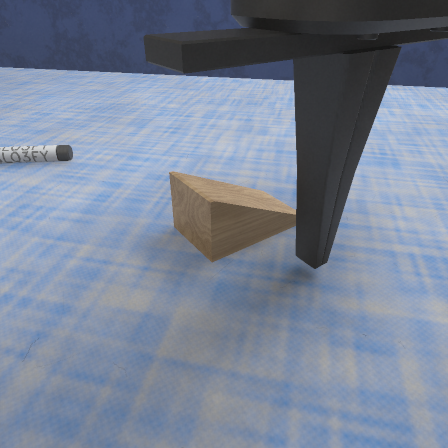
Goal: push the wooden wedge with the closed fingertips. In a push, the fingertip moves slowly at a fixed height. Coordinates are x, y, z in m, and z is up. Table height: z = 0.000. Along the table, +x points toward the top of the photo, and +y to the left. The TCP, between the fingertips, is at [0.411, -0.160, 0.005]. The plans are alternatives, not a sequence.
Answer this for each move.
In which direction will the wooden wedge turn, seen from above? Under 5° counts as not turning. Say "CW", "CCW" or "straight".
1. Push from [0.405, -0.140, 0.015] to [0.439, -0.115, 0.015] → CW
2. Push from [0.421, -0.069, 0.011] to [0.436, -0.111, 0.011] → straight
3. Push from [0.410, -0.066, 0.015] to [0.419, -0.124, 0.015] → CCW
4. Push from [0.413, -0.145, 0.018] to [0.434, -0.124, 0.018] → CW
